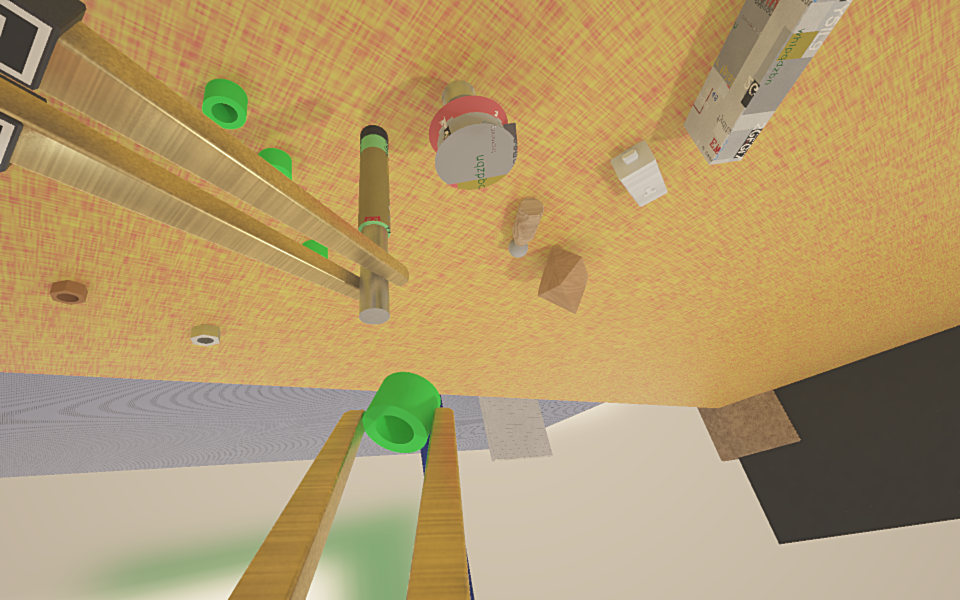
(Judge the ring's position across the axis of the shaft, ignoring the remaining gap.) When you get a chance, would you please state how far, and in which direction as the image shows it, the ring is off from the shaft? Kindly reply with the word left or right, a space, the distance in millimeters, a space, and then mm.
right 10.1 mm
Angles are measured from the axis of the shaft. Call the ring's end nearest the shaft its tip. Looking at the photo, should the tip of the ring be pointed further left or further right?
It should be pointed further left.
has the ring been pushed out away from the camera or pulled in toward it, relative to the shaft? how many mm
pulled in toward the camera, 5.3 mm
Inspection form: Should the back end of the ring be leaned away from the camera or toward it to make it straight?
The back end should be leaned 21° away from the camera.
